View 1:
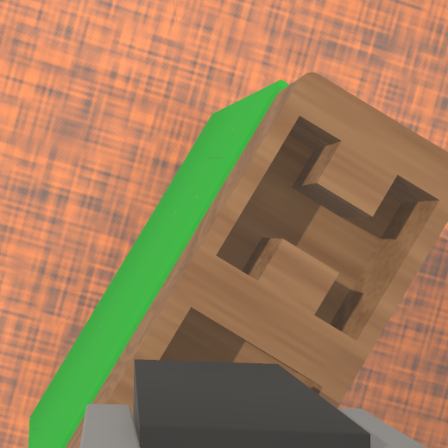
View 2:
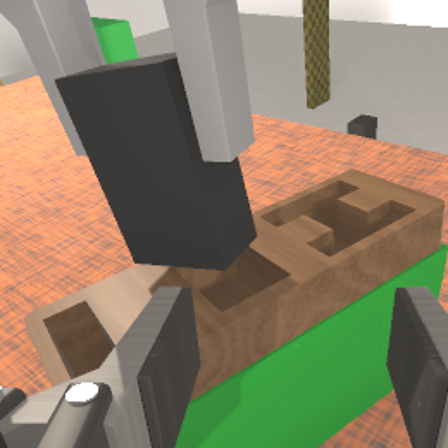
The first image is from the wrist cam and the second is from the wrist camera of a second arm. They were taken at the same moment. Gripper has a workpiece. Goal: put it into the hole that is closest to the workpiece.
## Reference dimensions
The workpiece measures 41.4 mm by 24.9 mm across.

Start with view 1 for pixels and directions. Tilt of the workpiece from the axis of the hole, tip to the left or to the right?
right
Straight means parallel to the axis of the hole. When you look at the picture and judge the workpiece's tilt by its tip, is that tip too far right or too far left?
The tip is too far right.
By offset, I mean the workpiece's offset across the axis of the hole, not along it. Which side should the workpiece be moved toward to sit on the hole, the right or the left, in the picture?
right
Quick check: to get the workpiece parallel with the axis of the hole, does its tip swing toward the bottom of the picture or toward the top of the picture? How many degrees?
2.1° up
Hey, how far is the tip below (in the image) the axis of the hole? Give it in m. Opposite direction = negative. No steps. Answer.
0.0021
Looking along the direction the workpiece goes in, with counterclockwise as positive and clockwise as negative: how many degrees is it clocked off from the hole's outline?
30.1°
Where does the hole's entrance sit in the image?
(231, 390)
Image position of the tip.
(205, 404)
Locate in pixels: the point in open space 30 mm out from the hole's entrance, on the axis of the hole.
(261, 423)
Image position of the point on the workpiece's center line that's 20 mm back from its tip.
(215, 425)
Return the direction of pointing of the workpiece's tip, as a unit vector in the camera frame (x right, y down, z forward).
[0.07, 0.06, 1.00]
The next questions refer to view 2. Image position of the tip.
(196, 250)
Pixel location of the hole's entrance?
(225, 267)
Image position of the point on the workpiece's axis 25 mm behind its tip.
(175, 188)
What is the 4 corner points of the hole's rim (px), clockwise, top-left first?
(165, 261), (228, 232), (291, 274), (221, 312)
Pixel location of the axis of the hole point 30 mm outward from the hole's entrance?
(206, 196)
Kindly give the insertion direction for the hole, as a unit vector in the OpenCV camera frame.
[0.12, 0.77, 0.63]
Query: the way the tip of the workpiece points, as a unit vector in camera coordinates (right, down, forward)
[0.17, 0.80, 0.58]
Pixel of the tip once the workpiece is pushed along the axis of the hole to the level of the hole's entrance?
(201, 267)
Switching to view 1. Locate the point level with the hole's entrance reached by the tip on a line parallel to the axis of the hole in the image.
(199, 396)
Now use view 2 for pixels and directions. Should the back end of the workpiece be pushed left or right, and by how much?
Right, 1.8°
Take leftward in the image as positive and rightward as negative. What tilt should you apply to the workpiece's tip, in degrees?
1.8°
